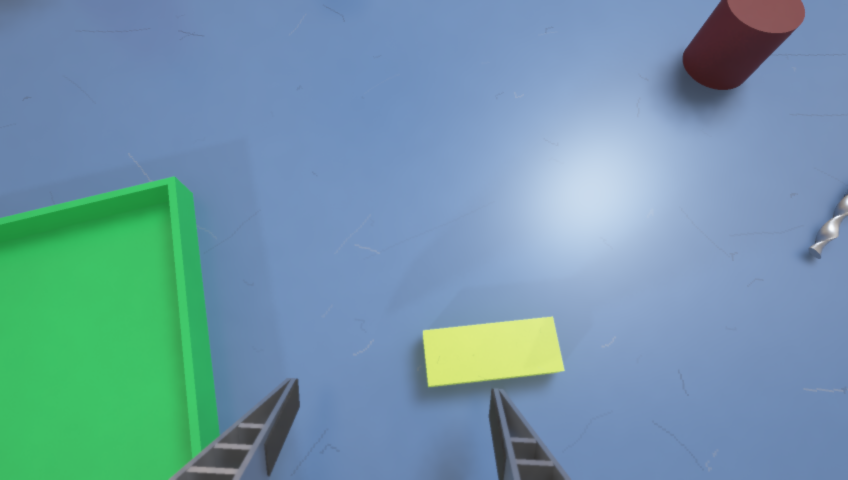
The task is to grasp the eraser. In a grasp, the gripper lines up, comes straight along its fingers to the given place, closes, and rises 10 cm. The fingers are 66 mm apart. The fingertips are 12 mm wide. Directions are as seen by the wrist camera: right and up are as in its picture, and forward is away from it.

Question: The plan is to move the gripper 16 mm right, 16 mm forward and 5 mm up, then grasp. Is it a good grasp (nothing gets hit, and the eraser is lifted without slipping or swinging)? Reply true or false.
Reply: false

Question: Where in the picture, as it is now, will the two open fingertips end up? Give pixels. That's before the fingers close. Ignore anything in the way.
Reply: [353, 365] and [526, 374]

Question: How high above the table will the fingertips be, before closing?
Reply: 12 mm

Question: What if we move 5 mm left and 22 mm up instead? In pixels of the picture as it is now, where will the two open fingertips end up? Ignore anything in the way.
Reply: [285, 329] and [475, 339]

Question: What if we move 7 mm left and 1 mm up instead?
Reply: [278, 390] and [468, 400]

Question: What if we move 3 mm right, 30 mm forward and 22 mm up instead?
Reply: [327, 315] and [486, 323]

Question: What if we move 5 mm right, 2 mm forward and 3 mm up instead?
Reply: [316, 381] and [504, 390]

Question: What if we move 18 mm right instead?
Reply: [349, 392] and [540, 402]
